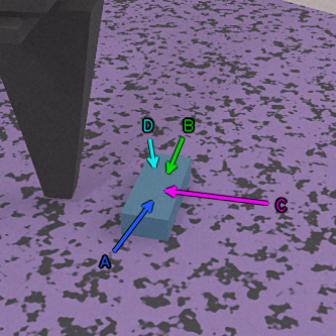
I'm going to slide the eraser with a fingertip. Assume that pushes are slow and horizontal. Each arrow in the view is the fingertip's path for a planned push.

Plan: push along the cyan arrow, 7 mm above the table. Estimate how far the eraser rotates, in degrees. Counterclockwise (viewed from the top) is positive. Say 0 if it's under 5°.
0
